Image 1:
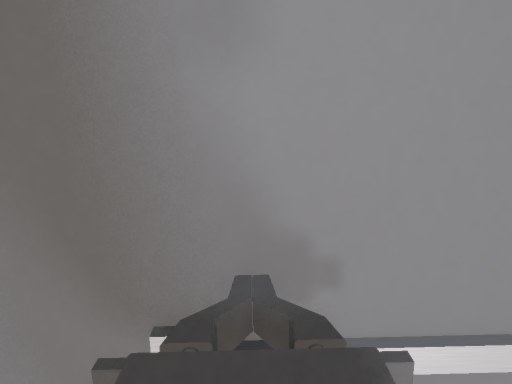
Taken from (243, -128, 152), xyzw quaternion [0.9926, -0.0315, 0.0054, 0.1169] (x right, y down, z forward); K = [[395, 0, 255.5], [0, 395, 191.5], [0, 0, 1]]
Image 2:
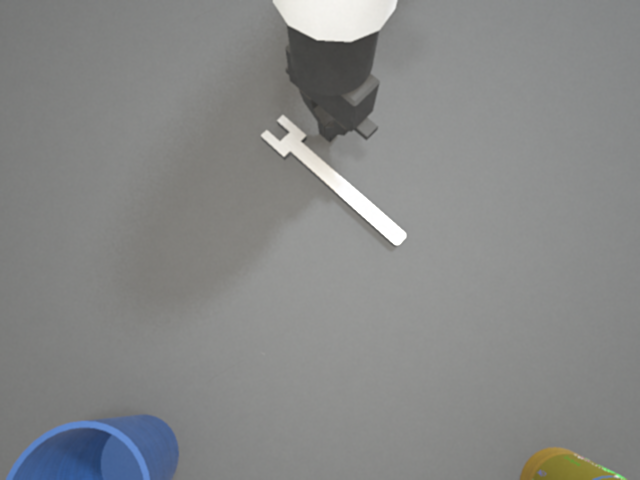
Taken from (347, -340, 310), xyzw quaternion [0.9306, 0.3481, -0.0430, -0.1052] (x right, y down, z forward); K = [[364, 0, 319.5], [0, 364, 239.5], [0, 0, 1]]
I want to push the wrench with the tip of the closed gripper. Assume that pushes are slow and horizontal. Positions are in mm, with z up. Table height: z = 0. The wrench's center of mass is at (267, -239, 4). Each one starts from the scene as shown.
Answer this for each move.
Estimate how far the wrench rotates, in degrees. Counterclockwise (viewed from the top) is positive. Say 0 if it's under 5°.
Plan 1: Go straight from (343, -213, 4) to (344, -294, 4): -32
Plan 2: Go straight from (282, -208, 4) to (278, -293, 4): -45
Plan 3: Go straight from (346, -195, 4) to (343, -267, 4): -20
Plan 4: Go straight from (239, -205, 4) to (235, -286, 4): 39
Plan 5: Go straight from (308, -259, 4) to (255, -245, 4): 0
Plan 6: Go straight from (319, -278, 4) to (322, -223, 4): 20
